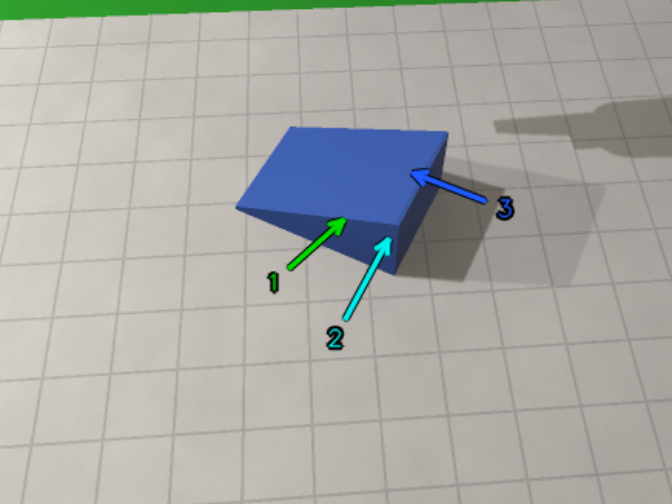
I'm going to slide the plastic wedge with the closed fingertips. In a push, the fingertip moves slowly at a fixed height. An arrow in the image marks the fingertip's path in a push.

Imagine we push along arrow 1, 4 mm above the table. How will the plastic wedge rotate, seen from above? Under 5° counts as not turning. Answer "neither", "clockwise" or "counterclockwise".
neither
